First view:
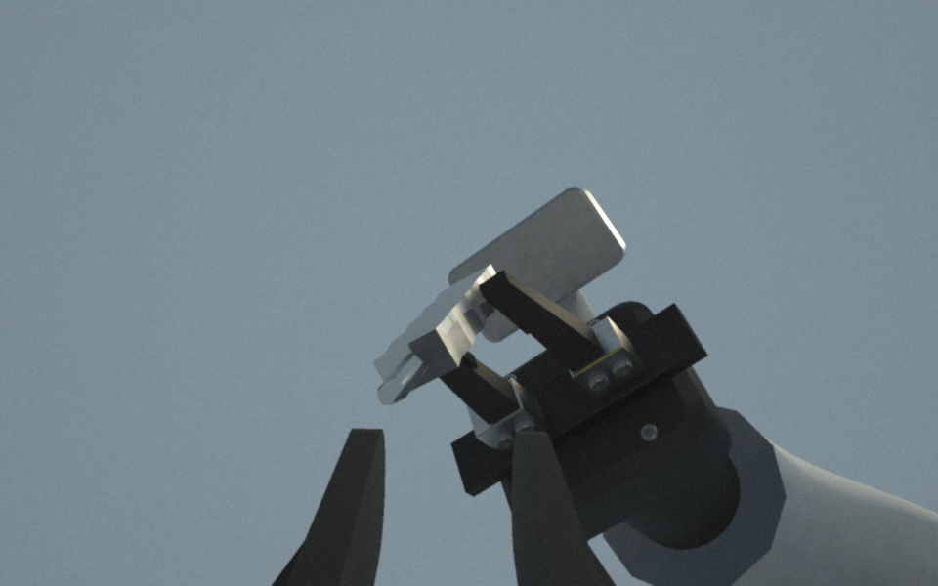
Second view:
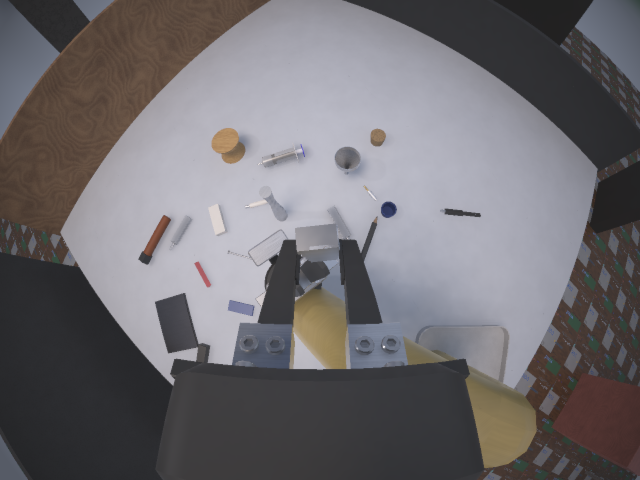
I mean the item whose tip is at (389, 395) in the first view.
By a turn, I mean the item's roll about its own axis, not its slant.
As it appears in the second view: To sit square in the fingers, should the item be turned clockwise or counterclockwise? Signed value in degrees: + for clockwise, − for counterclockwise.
6

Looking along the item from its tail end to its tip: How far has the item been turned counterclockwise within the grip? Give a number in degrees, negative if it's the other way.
6

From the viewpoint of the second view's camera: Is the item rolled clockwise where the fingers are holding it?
No
